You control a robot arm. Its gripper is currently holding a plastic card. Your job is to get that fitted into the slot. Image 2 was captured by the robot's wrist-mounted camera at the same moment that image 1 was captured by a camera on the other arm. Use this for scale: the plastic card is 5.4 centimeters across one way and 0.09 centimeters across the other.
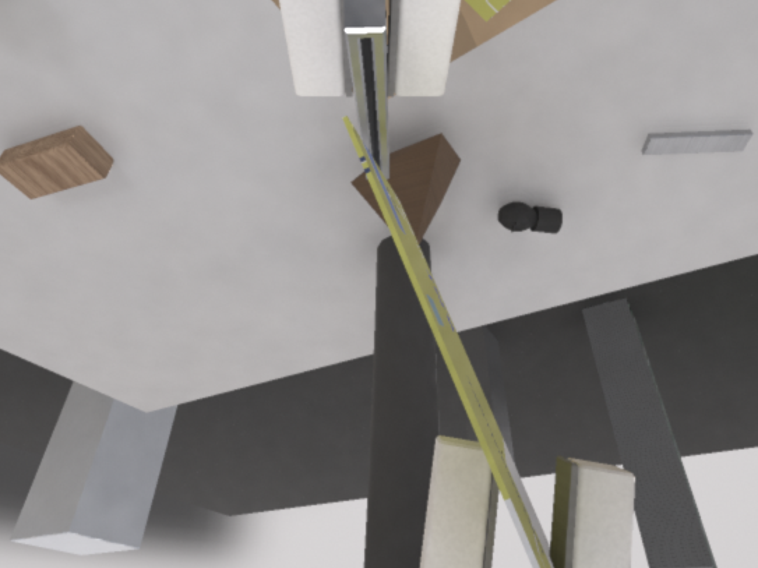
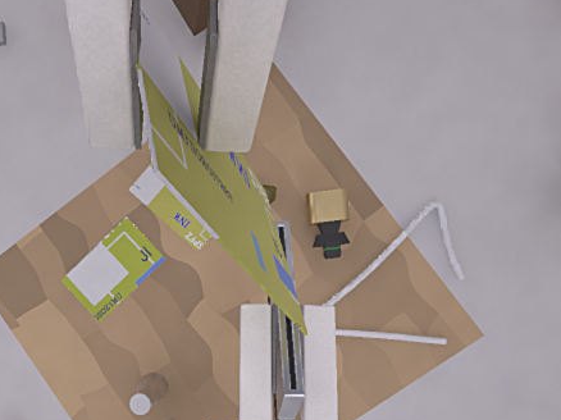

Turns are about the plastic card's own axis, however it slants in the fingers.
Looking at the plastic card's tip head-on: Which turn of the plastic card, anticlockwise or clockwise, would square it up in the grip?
Anticlockwise

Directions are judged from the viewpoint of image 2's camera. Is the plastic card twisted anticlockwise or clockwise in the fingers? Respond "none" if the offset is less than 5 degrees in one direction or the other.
Anticlockwise

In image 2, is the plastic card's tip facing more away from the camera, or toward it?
Away
